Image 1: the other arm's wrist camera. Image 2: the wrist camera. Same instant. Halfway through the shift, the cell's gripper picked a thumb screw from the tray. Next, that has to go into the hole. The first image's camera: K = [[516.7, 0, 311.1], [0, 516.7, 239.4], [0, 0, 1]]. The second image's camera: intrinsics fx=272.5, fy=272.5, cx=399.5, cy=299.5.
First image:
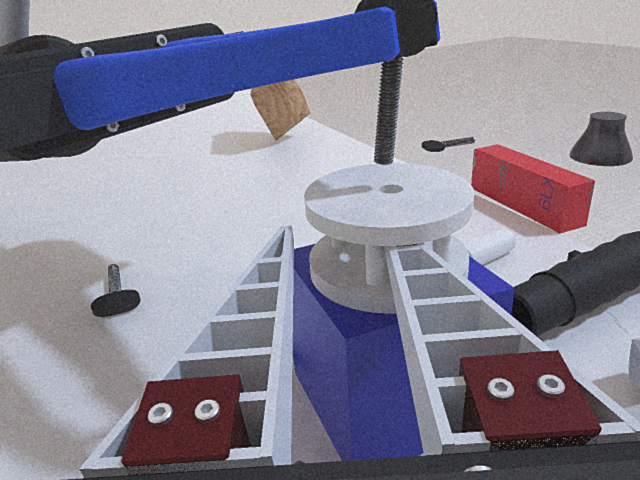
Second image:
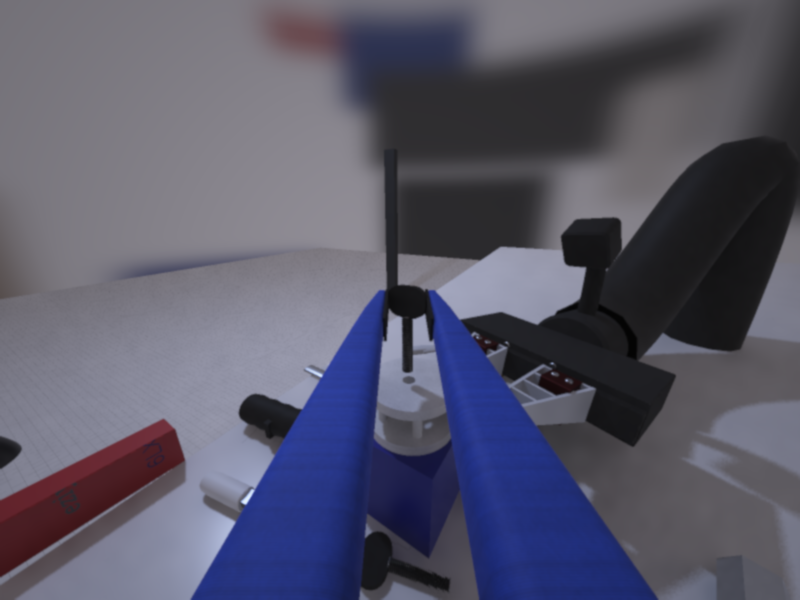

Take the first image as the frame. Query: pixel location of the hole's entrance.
[391, 189]

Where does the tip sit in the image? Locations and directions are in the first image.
[383, 161]

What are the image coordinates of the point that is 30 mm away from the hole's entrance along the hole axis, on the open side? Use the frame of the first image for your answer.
[390, 85]

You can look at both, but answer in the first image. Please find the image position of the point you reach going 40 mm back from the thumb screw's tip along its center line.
[396, 13]

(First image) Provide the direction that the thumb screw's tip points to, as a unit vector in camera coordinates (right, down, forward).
[-0.01, 0.86, 0.50]

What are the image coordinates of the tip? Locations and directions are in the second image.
[407, 370]

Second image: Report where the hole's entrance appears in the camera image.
[408, 379]

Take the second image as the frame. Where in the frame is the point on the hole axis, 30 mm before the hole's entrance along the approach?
[409, 329]

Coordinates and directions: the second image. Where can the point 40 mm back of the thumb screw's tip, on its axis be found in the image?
[407, 296]

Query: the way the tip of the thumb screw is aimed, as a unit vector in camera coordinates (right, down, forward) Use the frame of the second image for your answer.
[0.01, 0.98, 0.22]

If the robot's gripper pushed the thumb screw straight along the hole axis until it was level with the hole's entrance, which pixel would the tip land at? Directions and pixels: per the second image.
[407, 383]

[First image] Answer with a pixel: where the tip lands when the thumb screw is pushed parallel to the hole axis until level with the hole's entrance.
[383, 186]

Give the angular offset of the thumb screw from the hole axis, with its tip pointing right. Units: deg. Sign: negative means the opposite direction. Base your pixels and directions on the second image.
1

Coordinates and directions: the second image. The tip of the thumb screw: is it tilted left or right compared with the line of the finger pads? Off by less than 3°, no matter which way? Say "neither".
neither

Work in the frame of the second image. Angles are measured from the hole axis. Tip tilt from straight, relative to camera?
6° toward the camera.

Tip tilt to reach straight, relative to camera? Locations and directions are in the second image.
6° away from the camera.

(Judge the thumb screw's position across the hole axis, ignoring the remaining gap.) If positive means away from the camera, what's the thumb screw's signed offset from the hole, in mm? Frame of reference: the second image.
-3.0 mm

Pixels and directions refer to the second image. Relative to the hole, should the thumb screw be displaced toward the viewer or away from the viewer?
Away from the viewer
